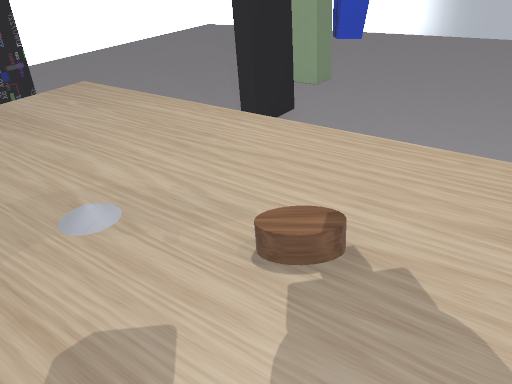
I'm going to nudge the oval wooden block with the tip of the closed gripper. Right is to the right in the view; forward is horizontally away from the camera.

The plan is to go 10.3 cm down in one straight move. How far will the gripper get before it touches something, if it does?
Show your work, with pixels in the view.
Path of the gripper's tip: (347, 37) to (343, 169)
Height above the table: 14.6 cm to 4.3 cm
Nothing is in the way.
Answer: All the way
